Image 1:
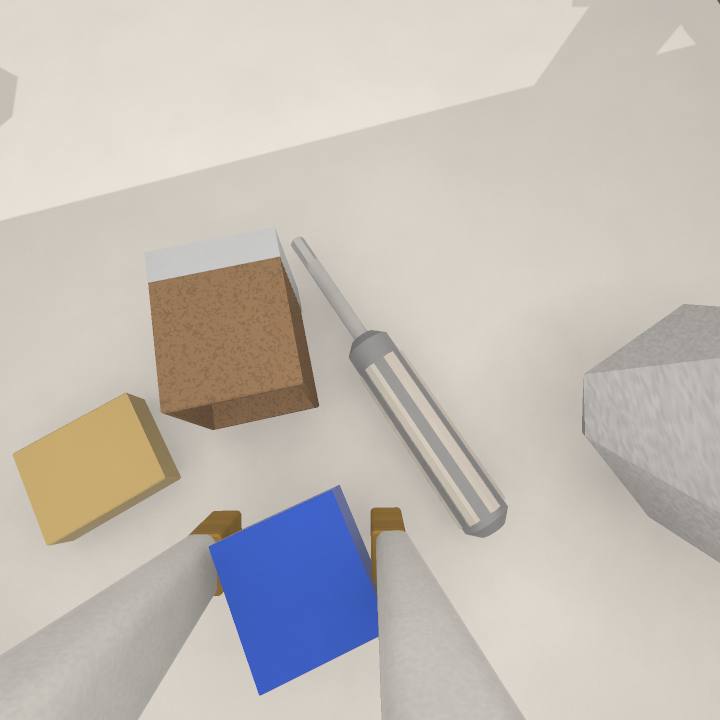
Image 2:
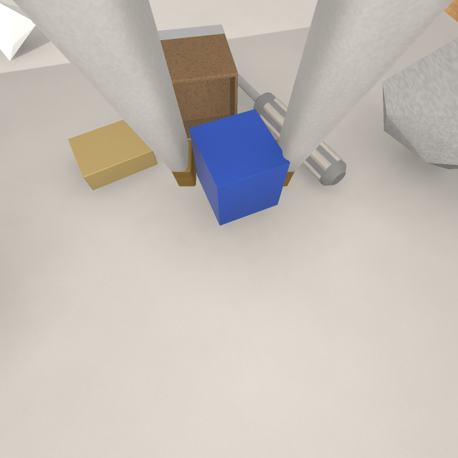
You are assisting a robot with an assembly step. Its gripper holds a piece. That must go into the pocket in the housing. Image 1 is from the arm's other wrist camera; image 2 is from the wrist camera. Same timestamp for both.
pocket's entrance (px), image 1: (251, 410)
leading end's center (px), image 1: (283, 511)
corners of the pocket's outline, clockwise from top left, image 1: (169, 413), (298, 385), (314, 407), (215, 429)
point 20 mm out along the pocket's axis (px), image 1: (263, 486)
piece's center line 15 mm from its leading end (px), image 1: (306, 572)
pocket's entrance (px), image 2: (204, 110)
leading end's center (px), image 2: (223, 144)
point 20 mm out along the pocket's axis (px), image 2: (211, 139)
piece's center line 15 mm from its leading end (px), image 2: (236, 169)
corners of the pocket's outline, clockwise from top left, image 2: (167, 84), (235, 76), (234, 130), (179, 138)
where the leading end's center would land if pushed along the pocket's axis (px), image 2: (213, 104)
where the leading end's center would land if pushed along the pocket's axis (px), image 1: (266, 404)
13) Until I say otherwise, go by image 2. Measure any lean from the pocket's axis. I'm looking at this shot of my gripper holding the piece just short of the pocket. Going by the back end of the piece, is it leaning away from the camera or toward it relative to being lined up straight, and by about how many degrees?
Away from the camera, 4°
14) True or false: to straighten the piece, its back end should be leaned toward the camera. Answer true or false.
true
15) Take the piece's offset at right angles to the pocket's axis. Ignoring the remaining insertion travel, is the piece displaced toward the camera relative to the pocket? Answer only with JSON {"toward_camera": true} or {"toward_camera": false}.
{"toward_camera": true}
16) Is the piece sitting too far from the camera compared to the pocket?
No
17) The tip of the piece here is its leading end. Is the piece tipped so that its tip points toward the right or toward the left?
Its tip points toward the left.
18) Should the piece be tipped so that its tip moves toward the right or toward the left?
Its tip should move toward the right.
